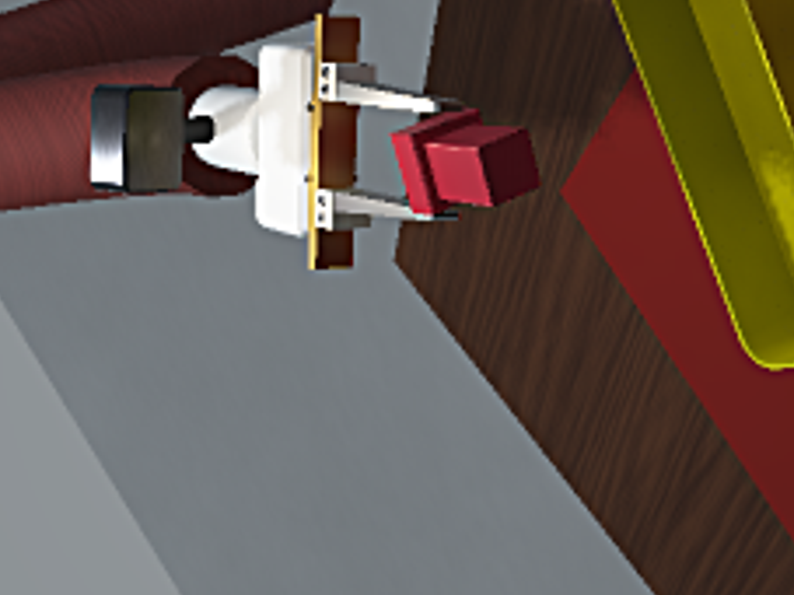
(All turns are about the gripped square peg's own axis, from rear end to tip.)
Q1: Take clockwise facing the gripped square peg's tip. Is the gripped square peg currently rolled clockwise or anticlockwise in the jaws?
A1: anticlockwise

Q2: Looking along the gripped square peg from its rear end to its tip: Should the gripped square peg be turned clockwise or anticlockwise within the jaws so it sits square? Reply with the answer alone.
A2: anticlockwise

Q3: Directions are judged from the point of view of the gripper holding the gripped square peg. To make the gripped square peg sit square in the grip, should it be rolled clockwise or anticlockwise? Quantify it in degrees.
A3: anticlockwise, 19°
